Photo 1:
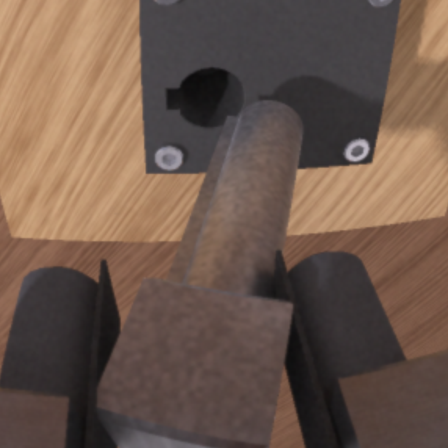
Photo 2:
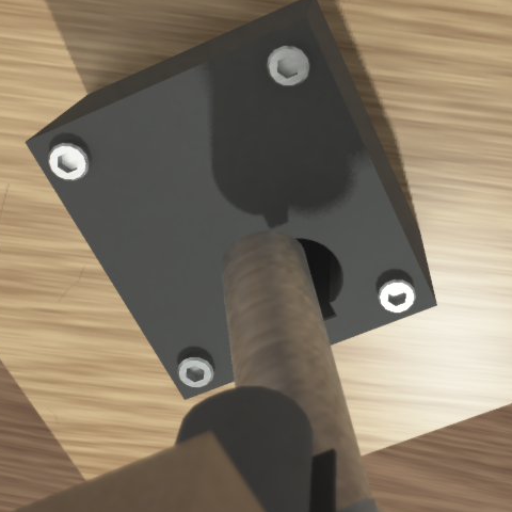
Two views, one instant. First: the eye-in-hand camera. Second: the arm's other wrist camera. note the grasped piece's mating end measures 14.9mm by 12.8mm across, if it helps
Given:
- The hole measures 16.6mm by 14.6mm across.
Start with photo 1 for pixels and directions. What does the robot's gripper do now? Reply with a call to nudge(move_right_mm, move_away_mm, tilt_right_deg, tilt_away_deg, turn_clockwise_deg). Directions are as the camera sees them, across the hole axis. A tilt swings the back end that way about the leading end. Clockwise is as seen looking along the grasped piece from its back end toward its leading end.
nudge(-10.3, -2.5, 19, -2, 2)
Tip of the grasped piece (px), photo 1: x=270, y=127
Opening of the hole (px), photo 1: x=211, y=99
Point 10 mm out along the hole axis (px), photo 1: x=214, y=123
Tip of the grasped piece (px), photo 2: x=263, y=263
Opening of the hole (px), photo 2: x=299, y=277
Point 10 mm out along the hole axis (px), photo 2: x=295, y=310
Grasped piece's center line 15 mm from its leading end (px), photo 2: x=279, y=341
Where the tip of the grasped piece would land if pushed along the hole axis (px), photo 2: x=271, y=226
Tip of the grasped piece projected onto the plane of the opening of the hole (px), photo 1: x=260, y=97
